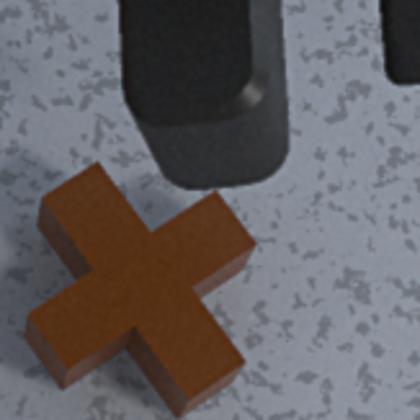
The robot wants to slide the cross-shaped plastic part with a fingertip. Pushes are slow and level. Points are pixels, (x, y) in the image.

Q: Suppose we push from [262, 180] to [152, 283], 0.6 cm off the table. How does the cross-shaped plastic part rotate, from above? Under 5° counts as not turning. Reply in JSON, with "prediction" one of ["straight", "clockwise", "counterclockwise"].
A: {"prediction": "straight"}
